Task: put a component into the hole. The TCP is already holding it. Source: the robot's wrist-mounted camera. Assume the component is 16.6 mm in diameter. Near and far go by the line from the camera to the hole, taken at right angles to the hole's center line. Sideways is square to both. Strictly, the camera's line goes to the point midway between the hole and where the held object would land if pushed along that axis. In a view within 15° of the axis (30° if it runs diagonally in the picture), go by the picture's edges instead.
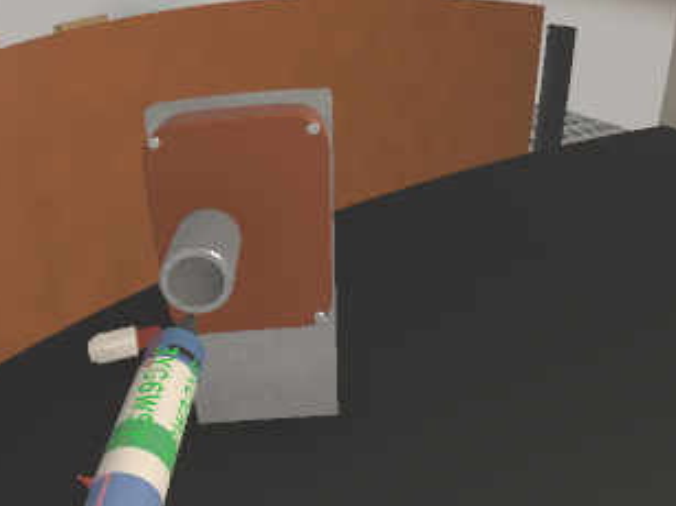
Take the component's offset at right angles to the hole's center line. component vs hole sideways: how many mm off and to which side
1.4 mm, right
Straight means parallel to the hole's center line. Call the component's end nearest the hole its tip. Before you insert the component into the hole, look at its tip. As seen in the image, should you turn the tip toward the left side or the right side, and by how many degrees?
The left side, 4 degrees
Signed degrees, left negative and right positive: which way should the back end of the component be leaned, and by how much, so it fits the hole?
+4°
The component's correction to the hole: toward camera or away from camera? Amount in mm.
Toward camera, 4.2 mm.
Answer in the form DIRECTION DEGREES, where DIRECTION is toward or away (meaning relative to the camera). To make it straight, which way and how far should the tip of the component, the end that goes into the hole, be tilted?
away 2
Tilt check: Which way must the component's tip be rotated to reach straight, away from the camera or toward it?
The tip must be rotated 2° away from the camera.
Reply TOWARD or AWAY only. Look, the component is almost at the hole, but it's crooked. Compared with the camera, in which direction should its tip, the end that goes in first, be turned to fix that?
AWAY
